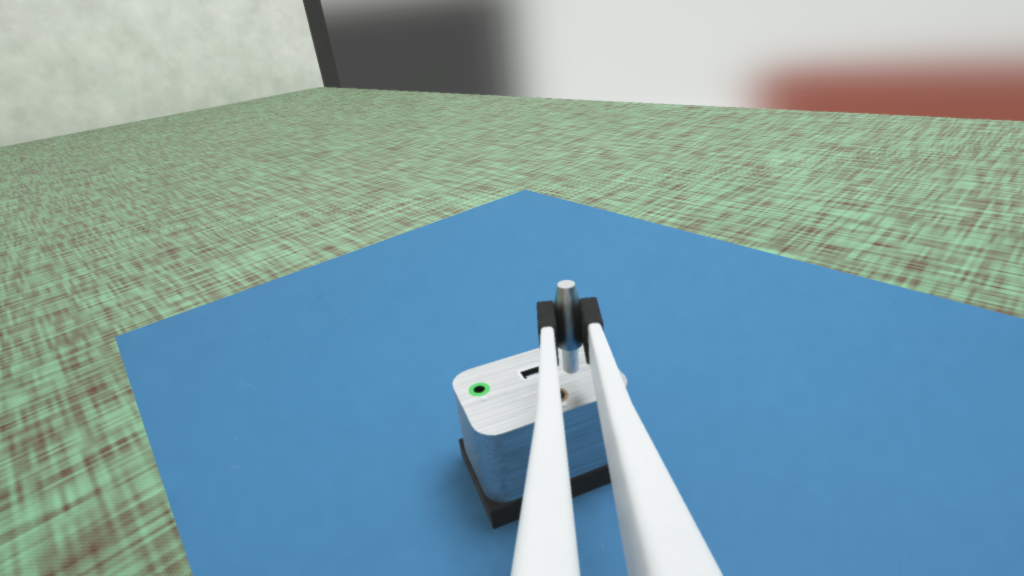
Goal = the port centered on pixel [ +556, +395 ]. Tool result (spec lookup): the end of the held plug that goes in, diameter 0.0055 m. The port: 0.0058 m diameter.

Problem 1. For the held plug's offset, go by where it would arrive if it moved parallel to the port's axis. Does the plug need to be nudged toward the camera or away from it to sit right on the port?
Toward it
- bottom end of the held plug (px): (571, 370)
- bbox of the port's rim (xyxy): [548, 390, 565, 400]
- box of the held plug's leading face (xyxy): [565, 367, 576, 373]
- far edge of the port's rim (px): (556, 390)
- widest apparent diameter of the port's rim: 17 px
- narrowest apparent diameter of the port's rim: 11 px
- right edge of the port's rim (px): (565, 394)
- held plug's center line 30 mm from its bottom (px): (566, 293)
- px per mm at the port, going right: 3.0
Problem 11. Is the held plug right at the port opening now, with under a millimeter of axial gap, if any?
no
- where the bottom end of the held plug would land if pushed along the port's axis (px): (572, 384)
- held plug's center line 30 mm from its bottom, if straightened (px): (566, 293)
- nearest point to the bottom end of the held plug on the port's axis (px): (555, 381)
